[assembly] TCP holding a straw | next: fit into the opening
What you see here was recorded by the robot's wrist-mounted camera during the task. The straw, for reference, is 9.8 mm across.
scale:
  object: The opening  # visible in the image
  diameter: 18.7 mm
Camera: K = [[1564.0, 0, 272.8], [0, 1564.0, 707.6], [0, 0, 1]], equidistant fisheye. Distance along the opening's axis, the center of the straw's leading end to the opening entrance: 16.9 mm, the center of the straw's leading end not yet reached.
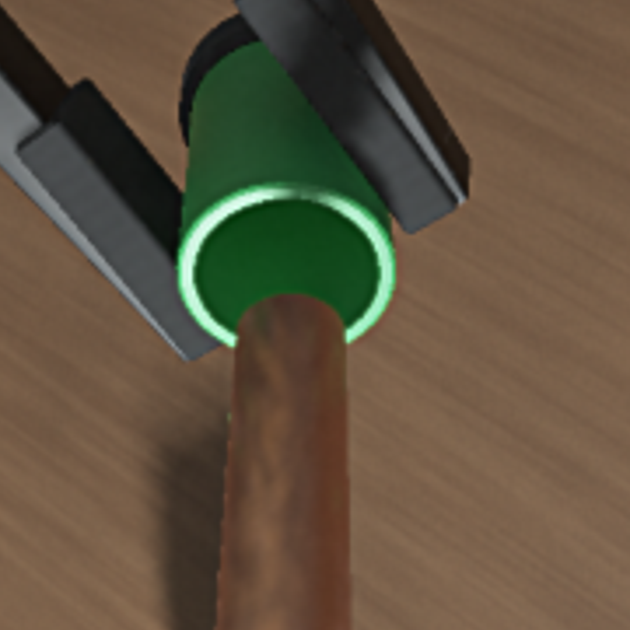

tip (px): (290, 339)
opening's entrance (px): (286, 275)
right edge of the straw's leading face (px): (346, 339)
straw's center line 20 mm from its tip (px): (287, 487)
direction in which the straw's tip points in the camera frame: [0.02, -0.76, 0.65]
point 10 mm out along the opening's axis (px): (287, 337)
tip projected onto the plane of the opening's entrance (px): (290, 232)
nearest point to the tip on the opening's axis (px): (287, 384)
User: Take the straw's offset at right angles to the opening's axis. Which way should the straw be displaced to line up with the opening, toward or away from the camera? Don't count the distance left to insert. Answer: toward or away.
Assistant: away
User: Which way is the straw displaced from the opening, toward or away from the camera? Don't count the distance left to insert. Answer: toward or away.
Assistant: toward
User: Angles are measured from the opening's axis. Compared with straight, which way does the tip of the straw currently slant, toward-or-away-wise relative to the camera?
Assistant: Away from the camera
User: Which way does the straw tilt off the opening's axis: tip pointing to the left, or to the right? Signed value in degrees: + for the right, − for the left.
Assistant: 1.1
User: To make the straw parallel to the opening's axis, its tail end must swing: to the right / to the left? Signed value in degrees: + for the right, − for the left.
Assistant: 1.1
